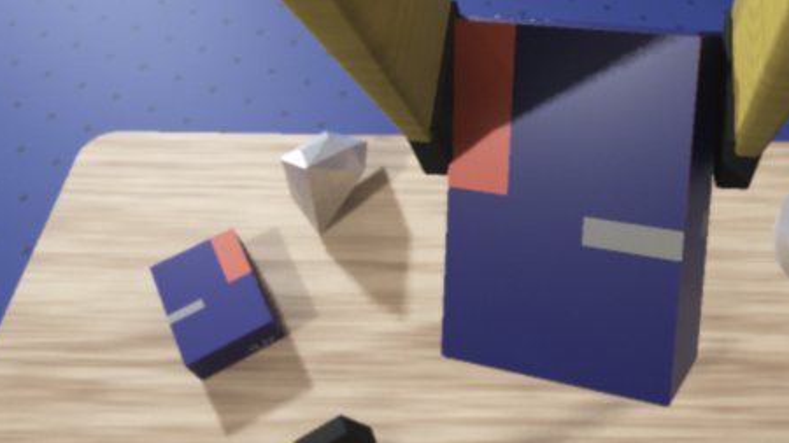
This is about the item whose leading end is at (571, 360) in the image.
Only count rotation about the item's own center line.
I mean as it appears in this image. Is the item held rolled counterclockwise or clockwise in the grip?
clockwise
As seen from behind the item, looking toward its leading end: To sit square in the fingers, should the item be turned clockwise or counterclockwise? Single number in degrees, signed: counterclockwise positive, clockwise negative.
17
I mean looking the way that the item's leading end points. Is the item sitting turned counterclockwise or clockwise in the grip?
clockwise
